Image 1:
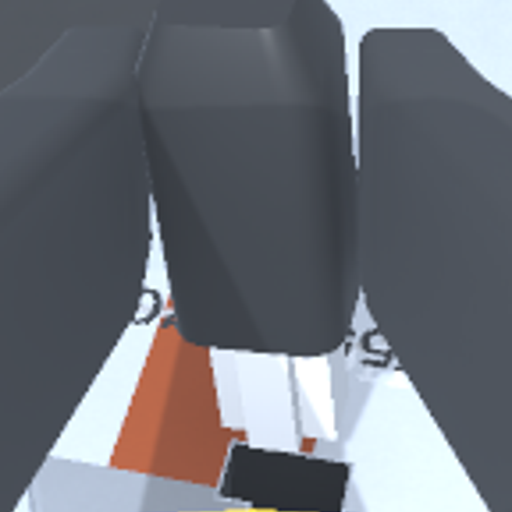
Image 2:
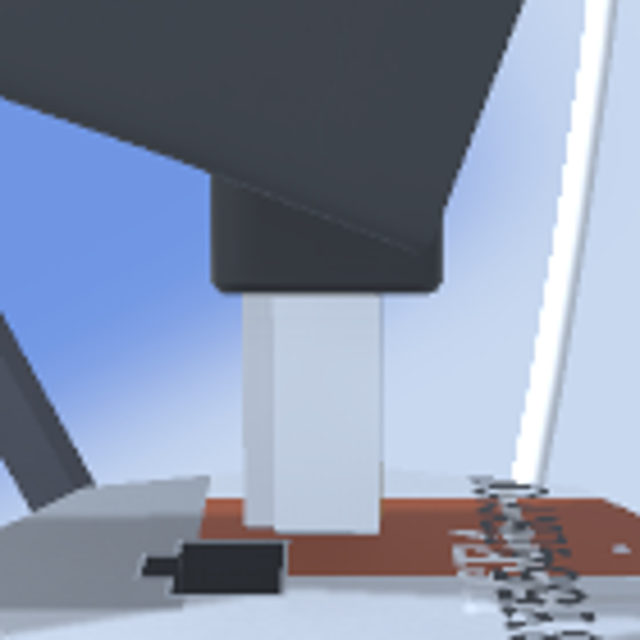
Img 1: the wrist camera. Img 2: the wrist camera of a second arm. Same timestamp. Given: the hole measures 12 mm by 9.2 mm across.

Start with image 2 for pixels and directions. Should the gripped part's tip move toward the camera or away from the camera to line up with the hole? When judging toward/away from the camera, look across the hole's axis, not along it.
Toward

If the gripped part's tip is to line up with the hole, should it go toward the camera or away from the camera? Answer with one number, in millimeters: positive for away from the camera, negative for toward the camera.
-1.1

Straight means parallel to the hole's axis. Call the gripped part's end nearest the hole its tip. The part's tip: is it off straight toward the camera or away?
Toward, by 8°.

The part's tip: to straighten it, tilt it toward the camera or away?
Away, by 8°.

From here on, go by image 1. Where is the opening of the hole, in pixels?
[285, 480]

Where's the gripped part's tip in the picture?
[286, 411]

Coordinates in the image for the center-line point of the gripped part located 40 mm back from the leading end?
[243, 93]

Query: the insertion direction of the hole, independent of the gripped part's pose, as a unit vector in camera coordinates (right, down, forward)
[-0.04, 0.78, 0.63]

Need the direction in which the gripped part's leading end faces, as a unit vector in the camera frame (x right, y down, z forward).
[0.10, 0.79, 0.60]

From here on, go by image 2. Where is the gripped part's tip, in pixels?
[330, 524]

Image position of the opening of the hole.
[229, 567]

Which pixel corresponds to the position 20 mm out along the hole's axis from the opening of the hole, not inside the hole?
[223, 259]

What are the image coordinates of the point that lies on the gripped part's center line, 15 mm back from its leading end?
[329, 292]

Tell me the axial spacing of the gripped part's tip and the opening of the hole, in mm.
2.6 mm

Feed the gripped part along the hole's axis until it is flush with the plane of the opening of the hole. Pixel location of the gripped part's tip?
[330, 561]

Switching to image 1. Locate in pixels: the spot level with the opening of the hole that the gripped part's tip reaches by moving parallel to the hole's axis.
[285, 428]

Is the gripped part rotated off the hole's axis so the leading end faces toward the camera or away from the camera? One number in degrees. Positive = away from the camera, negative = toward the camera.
-1

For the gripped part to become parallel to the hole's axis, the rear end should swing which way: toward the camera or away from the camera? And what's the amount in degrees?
Toward, 1 degree
